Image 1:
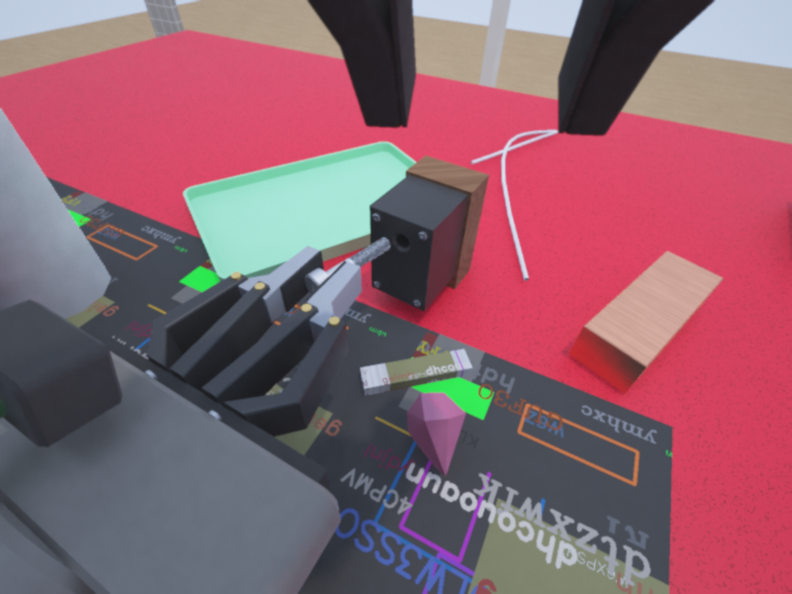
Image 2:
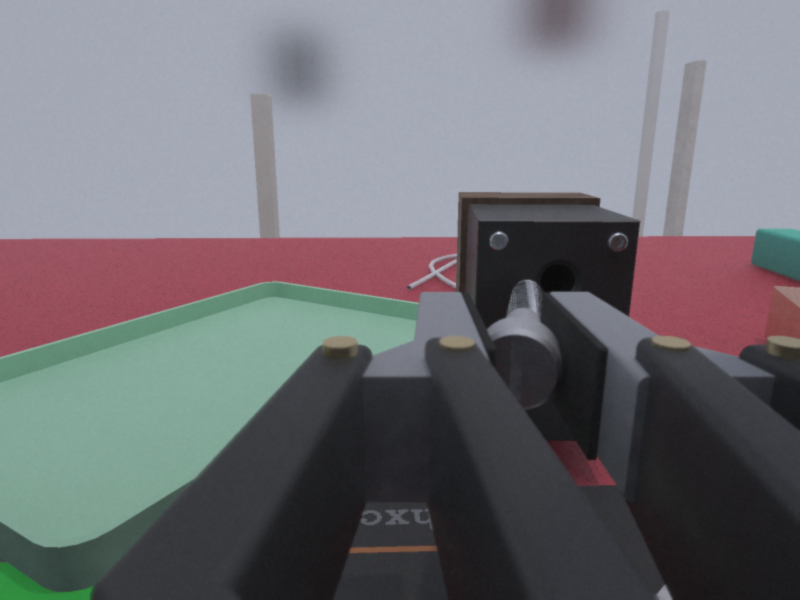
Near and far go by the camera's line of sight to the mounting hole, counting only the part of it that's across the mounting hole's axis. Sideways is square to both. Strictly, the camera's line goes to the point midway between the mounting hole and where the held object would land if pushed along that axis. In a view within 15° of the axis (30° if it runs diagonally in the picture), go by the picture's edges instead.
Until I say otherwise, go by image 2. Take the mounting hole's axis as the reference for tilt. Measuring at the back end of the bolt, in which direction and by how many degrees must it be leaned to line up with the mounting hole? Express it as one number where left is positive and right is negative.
-11°

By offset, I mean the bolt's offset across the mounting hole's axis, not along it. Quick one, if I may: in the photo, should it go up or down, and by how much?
Up, 2.7 mm

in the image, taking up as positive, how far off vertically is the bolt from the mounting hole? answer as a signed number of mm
-2.7 mm

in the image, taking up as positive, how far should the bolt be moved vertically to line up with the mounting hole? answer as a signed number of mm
+2.7 mm

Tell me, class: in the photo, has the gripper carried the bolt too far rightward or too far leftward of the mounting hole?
It has carried it too far leftward.
